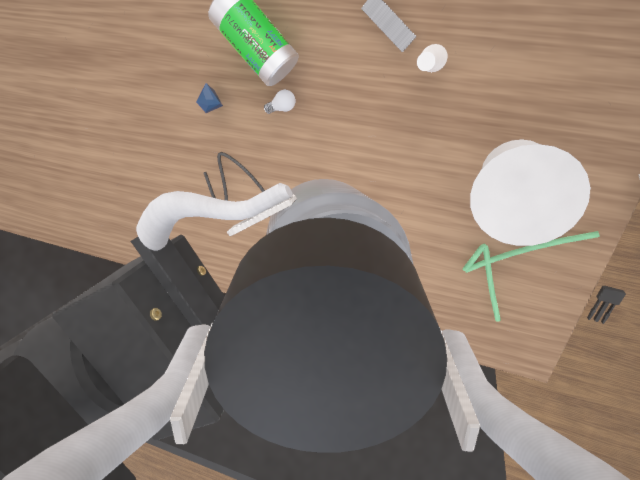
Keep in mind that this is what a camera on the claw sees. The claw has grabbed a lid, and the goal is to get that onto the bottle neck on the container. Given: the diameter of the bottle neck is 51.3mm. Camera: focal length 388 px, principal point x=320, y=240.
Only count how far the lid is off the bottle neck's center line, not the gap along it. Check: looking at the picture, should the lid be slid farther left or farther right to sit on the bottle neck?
Farther right
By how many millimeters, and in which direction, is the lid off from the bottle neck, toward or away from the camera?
2.7 mm toward the camera
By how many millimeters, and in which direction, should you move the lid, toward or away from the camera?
2.7 mm away from the camera
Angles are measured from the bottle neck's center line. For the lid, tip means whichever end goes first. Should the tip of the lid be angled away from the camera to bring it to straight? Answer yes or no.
yes
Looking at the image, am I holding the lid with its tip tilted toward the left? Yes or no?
No
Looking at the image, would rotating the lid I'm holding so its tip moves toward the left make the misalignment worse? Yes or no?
No
